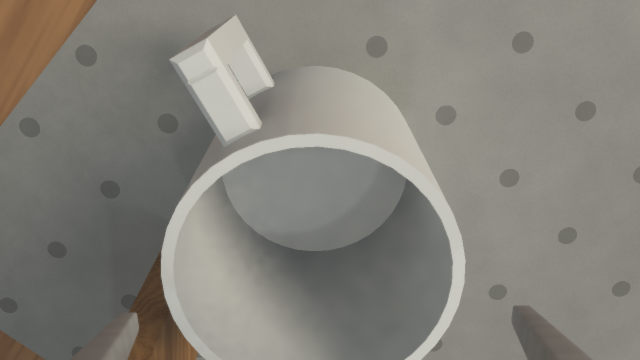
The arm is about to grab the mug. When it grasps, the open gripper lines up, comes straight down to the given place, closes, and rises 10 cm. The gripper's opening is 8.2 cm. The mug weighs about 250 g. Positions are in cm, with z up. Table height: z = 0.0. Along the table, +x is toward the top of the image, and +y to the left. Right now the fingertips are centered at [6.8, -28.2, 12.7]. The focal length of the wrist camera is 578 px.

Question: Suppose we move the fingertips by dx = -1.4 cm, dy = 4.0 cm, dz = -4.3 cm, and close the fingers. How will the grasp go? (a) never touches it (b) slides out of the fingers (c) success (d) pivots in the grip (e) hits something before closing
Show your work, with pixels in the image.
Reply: Open fingertips: [52, 273] and [327, 268]
Their height above the table: 8.4 cm
Way in: clear.
The fingers overlap it by 0.8 cm from their tips.
Width at the pads: 0.3 cm
Once gripped, the pads press on it head-on.
Weight: about 250 g
Center of mass: [306, 189], 3.9 cm horizontally from the middle of where it's gripped
The pads can hold that.
Answer: c

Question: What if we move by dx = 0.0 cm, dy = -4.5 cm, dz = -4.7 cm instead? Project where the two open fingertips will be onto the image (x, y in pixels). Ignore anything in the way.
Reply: [336, 224] and [615, 219]

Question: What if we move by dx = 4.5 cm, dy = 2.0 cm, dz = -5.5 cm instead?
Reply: [104, 67] and [398, 61]

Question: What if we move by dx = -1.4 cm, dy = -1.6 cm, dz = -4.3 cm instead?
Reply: [240, 273] and [516, 268]
